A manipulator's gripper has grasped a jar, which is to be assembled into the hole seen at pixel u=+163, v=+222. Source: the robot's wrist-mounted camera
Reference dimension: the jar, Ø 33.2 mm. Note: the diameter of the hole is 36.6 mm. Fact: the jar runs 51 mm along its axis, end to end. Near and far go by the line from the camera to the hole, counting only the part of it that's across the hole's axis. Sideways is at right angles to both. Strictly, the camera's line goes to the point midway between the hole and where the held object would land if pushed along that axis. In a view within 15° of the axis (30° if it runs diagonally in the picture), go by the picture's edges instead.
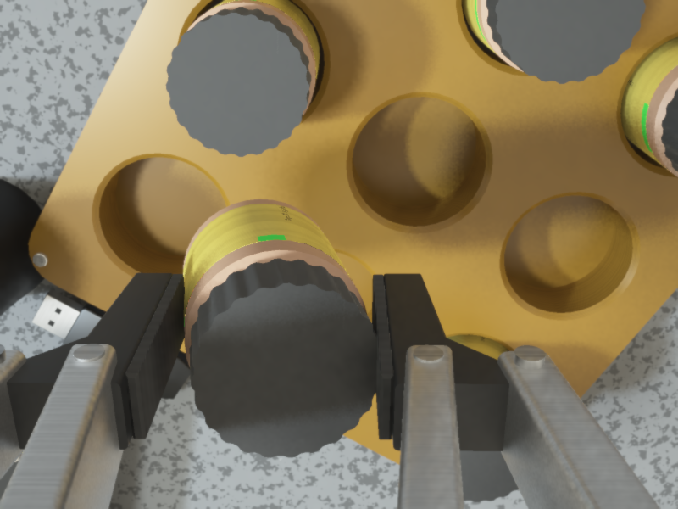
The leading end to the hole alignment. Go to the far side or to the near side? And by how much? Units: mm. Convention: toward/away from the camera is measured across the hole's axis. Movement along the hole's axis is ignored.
19 mm to the far side
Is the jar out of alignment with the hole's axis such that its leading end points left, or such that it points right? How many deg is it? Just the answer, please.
8.6° left
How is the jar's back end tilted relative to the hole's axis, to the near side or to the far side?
Near side
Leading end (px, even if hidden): (258, 268)
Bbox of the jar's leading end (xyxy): [192, 206, 322, 328]
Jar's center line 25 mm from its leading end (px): (271, 312)
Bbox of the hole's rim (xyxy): [97, 159, 227, 280]
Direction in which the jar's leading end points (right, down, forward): [-0.19, -0.32, 0.93]
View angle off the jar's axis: 20.3°
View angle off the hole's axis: 24.3°
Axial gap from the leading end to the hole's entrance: 45 mm
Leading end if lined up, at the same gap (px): (120, 292)
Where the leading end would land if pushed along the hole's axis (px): (275, 202)
